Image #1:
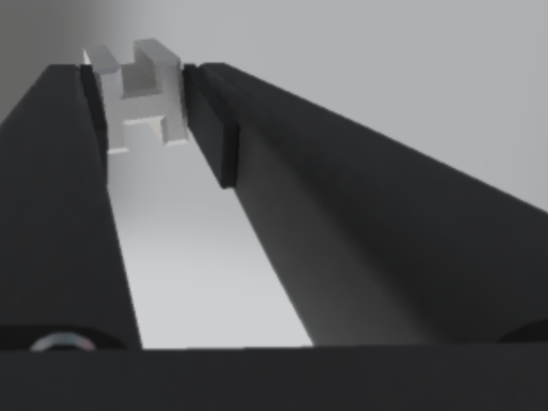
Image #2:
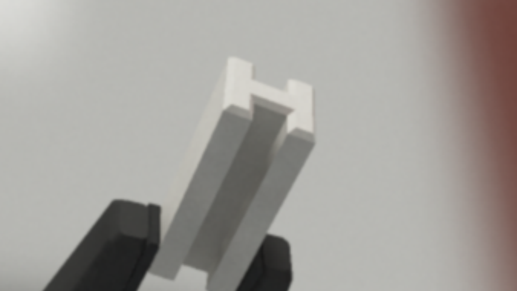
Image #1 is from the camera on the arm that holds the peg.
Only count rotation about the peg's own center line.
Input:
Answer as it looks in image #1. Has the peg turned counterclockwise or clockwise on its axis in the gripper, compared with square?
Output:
counterclockwise

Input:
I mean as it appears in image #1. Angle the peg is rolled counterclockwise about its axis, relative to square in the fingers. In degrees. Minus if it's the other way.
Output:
+7

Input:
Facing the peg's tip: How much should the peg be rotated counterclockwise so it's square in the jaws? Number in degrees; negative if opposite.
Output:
+7

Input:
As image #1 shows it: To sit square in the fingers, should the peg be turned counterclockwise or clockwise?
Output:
clockwise
